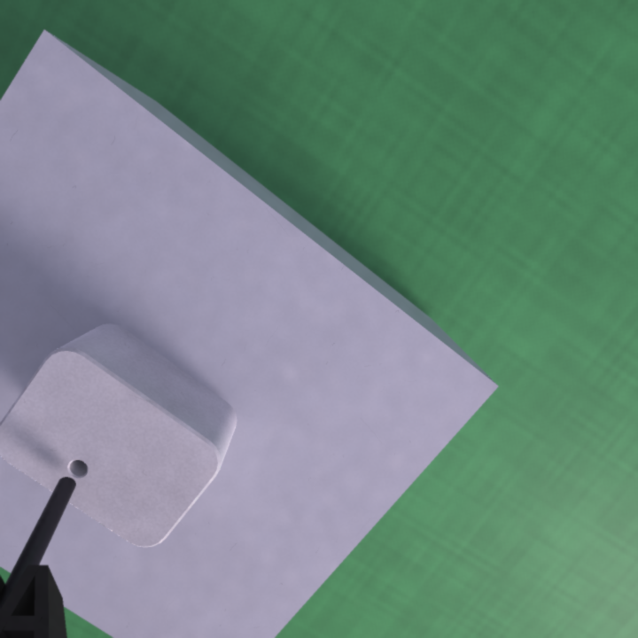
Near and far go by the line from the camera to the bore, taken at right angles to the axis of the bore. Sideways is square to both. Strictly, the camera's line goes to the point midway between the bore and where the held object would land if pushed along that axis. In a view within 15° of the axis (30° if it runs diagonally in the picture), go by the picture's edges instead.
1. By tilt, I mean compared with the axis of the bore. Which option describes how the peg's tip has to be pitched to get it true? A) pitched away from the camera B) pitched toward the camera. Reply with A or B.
A

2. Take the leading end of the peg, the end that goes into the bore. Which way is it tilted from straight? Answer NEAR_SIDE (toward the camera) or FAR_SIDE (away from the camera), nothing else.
NEAR_SIDE

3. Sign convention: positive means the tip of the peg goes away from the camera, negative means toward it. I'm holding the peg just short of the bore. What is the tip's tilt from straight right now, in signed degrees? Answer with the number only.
-2

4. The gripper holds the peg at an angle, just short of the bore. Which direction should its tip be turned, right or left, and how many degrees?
Right, 11 degrees

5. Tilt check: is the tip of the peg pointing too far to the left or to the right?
left

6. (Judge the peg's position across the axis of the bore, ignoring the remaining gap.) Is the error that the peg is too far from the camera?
Yes

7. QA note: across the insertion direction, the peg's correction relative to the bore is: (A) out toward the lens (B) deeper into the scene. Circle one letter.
A

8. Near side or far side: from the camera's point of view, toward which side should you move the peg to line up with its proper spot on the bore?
Near side
